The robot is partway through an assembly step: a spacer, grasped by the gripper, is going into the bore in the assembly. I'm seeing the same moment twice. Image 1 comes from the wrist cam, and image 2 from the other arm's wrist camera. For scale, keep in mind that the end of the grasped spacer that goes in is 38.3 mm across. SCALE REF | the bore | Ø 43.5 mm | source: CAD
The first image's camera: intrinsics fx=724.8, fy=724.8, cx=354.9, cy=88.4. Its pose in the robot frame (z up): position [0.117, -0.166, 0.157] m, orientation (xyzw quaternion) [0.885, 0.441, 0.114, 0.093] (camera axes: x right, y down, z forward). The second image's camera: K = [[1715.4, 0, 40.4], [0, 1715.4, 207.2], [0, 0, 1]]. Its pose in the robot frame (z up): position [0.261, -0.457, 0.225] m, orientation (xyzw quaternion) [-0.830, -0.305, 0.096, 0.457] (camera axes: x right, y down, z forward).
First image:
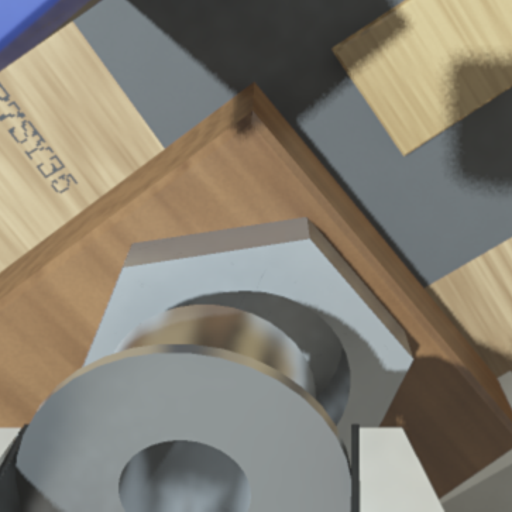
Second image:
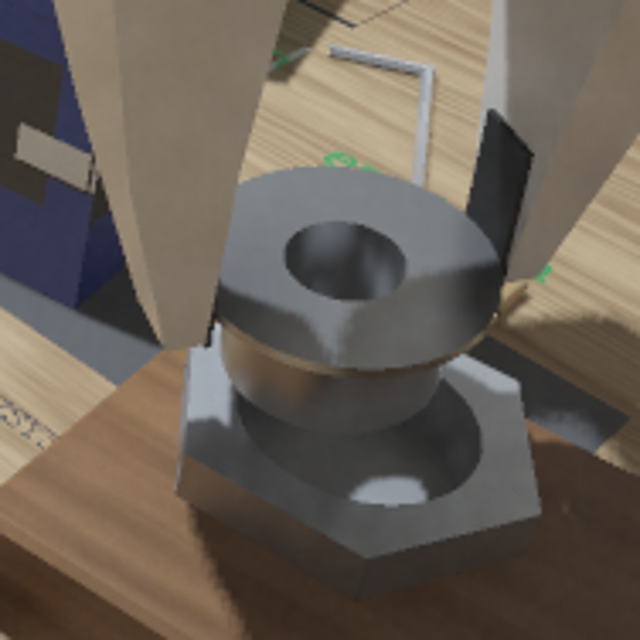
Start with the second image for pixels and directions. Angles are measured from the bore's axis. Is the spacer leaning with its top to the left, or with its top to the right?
Top to the left

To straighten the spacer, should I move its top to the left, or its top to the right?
Top to the right

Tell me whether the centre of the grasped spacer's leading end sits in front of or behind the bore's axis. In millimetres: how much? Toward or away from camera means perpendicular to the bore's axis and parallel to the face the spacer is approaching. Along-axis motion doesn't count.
2.4 mm behind

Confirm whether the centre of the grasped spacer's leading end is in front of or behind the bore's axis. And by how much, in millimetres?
2.4 mm behind

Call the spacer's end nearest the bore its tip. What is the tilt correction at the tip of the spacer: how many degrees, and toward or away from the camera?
6° toward the camera

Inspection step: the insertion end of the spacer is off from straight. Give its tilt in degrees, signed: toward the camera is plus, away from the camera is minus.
-6°
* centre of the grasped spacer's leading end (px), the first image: (211, 394)
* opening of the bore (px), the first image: (241, 388)
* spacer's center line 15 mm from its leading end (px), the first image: (193, 460)
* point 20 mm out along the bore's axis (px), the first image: (238, 465)
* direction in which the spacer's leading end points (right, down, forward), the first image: [0.00, -0.31, 0.95]
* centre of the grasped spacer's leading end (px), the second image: (329, 353)
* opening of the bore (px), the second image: (358, 416)
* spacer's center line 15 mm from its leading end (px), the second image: (340, 289)
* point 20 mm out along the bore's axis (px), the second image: (385, 327)
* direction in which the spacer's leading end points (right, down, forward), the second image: [-0.02, 0.78, 0.63]
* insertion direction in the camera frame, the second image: [-0.12, 0.82, 0.56]
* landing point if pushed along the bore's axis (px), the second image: (317, 394)
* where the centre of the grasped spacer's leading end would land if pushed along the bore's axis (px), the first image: (214, 362)

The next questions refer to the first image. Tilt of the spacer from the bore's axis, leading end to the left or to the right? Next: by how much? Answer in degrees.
7° right

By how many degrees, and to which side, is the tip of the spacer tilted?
7° to the right
